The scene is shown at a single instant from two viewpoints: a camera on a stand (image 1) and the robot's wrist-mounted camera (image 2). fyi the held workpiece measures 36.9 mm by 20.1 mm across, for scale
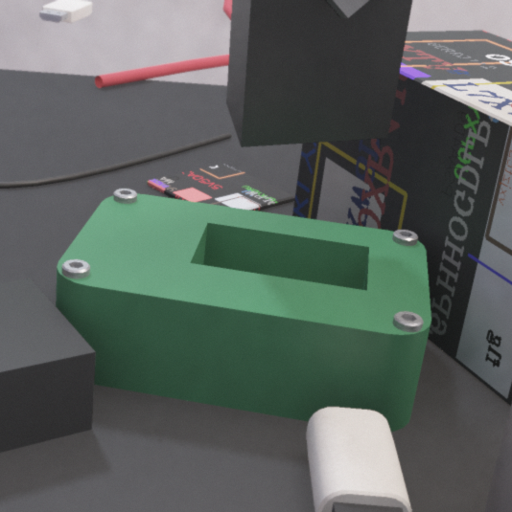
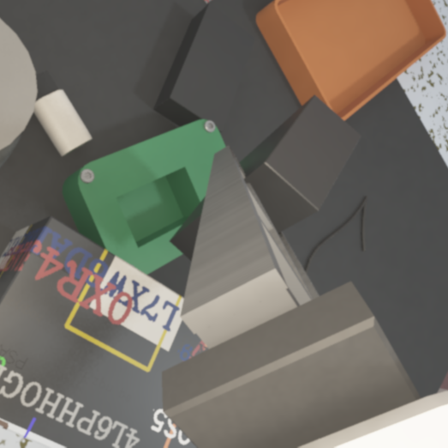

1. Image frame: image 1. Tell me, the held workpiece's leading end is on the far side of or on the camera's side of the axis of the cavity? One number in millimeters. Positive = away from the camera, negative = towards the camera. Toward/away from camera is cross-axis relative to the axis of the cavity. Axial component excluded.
+15.0

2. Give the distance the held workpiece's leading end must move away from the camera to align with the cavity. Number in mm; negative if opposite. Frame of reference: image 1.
-15.0

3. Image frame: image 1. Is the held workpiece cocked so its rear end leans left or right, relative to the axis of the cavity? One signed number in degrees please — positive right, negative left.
-1.1

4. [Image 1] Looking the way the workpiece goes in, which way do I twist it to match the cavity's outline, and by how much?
Clockwise, 19.8°

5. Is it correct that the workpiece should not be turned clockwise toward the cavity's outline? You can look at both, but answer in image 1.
No

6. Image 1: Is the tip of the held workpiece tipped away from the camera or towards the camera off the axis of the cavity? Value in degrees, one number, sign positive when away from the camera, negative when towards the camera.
+15.2

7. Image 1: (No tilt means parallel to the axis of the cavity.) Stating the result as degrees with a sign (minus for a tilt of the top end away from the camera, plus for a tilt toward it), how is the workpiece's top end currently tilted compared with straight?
+15.2°
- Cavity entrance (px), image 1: (282, 254)
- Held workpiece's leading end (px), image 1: (305, 121)
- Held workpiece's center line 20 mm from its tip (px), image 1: (313, 50)
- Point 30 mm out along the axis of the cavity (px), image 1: (298, 141)
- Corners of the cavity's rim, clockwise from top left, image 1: (207, 222), (369, 246), (367, 290), (190, 263)
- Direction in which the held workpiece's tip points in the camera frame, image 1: [-0.03, 0.76, 0.65]
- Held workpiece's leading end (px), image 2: (209, 227)
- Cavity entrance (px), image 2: (162, 205)
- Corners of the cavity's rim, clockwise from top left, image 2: (115, 197), (185, 166), (205, 212), (138, 248)
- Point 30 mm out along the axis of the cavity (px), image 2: (195, 195)
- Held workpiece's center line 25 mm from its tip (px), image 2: (238, 206)
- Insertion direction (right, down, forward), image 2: [-0.45, 0.17, 0.88]
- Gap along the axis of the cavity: 30.7 mm
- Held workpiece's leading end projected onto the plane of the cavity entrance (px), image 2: (174, 233)
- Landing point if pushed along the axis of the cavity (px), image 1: (289, 231)
